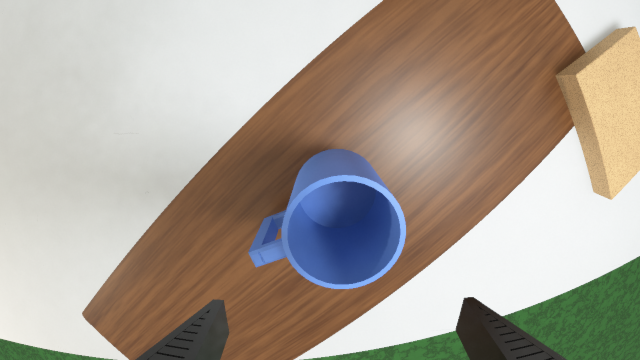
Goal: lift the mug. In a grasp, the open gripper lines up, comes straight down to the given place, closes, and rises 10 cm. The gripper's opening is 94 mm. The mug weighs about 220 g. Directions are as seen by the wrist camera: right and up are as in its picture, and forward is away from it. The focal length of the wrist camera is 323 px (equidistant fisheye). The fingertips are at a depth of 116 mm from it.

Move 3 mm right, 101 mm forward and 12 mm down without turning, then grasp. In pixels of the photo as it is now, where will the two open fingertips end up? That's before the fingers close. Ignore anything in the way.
(271, 275) and (404, 274)

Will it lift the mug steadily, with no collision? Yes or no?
No

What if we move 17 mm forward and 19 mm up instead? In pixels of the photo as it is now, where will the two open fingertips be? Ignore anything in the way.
(234, 260) and (448, 260)

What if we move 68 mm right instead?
(399, 318) and (576, 292)
